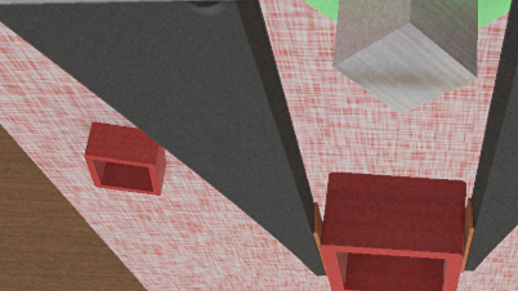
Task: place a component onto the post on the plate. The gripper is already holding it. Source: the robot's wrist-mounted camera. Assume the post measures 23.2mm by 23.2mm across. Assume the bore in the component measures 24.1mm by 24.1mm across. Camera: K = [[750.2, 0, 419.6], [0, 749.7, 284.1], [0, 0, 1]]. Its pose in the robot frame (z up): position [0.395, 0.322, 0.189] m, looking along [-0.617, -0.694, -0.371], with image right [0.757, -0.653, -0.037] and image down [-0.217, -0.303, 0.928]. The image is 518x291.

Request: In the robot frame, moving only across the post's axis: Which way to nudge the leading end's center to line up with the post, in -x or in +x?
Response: +x

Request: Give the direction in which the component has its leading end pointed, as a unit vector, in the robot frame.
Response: [0.04, 0.00, -1.00]

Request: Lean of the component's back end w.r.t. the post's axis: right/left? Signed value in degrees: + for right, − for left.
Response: -2

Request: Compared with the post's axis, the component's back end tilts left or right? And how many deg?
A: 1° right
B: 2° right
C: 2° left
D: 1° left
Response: C

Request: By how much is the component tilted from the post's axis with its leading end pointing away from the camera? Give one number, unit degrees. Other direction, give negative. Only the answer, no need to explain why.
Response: -1

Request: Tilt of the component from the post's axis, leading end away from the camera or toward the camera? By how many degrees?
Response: Toward, 1°

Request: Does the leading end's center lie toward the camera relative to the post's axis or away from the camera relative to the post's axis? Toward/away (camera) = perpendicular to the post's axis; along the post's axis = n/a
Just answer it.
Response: Away

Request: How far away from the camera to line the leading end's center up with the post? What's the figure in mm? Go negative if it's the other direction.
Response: -19.5

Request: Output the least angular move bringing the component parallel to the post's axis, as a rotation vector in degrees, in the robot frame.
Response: [0, 2, 0]
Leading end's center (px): (398, 206)
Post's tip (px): (405, 72)
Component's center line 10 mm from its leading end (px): (395, 244)
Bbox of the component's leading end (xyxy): [328, 170, 467, 236]
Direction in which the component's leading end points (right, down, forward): [0.06, -0.94, 0.35]
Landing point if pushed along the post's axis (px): (402, 121)
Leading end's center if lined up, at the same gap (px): (400, 163)
